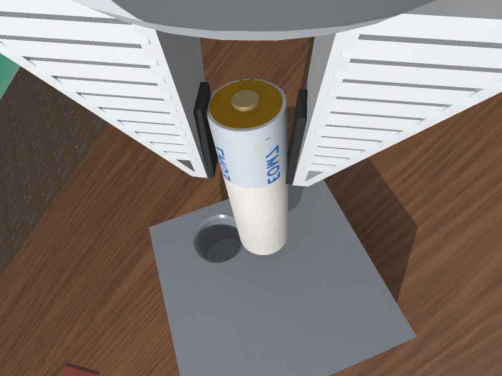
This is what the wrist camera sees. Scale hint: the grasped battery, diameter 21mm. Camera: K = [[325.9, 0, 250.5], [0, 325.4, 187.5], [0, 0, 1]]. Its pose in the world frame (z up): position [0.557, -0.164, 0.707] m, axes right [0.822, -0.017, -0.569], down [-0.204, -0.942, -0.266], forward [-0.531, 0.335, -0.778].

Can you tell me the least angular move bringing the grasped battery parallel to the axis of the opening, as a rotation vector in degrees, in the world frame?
[4, 1, -2]

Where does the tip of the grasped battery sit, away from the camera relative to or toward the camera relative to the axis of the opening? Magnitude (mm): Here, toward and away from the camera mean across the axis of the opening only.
toward, 7.2 mm

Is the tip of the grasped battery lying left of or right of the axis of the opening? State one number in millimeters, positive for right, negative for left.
19.6

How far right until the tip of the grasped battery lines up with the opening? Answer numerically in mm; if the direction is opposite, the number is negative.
-19.6

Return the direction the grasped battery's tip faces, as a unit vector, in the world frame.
[-0.47, -0.29, -0.84]

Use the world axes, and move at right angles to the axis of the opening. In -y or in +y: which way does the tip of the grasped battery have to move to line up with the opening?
+y

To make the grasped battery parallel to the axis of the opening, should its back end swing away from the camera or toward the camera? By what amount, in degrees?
toward, 5°

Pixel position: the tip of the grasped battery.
(263, 232)

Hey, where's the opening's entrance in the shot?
(219, 237)

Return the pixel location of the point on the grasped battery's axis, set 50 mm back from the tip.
(252, 154)

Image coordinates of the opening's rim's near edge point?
(224, 259)

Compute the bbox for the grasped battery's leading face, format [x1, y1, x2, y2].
[239, 212, 288, 255]

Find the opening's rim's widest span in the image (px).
47 px

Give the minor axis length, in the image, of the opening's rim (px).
42 px

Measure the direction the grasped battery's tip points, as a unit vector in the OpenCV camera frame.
[0.10, 0.59, 0.80]

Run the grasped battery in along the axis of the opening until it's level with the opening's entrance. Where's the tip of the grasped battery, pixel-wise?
(264, 240)

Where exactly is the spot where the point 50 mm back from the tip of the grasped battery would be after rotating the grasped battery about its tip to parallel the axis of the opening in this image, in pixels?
(255, 164)
